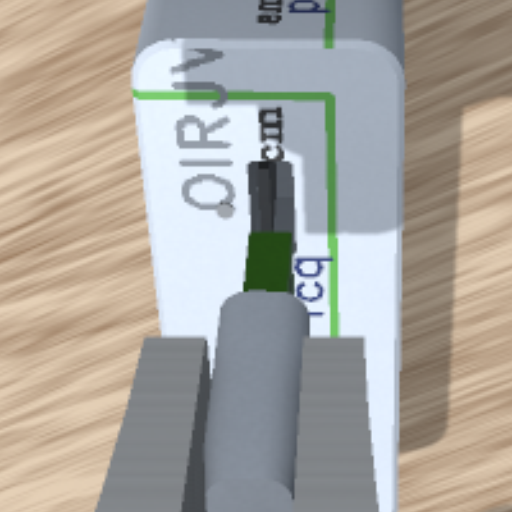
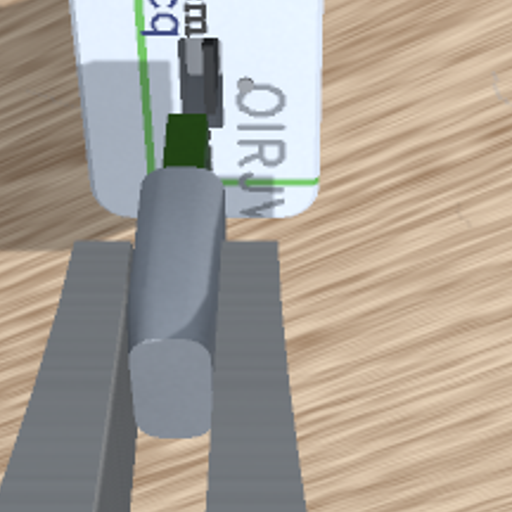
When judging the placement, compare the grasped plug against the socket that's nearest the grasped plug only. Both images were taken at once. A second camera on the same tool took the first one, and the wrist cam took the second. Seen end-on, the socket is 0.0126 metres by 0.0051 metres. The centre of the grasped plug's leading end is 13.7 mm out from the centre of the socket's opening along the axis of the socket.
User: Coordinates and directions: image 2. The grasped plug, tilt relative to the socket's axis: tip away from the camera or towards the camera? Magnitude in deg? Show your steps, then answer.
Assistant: Tip at (189, 157)
30 mm back along its center line: (176, 335)
If it were straight, that would be at (175, 335)
The difference has a component of 0.9 px towards the camera
At about 7.44 px/mm, that's 0.9 / 7.44 = 0.1 mm
Its rear end leans asin(0.1 / 30) = 0° that way
Answer: 0°
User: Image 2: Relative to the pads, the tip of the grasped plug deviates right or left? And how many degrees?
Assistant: 0°
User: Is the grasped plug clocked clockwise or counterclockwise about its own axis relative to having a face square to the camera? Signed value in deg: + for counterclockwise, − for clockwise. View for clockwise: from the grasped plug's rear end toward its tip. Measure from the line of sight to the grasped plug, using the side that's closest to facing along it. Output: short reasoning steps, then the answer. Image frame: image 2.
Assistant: Across its tip, its midline runs from (170, 157) to (209, 157)
Square to the camera, that would run from (170, 155) to (209, 159)
So it's rolled about 6° counterclockwise
Answer: 6
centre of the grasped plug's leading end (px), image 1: (272, 276)
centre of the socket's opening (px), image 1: (272, 209)
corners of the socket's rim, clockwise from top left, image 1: (246, 161), (293, 161), (296, 255), (252, 255)
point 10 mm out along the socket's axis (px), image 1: (268, 261)
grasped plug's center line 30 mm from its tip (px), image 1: (256, 471)
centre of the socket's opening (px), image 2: (201, 84)
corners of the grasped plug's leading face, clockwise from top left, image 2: (167, 112), (207, 112), (211, 199), (172, 199)
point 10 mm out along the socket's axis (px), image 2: (197, 132)
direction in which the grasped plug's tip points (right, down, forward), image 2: [-0.01, -0.70, 0.72]
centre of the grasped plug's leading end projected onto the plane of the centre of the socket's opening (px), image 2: (195, 90)
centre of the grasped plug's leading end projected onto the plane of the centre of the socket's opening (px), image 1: (278, 203)
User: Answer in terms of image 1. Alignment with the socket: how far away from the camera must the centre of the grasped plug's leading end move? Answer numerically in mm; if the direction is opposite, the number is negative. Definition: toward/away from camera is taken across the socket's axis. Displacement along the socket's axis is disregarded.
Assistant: 0.9
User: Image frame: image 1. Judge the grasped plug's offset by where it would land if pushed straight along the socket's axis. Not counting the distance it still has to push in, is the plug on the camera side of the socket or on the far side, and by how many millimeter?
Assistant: On the camera side, 0.9 mm.
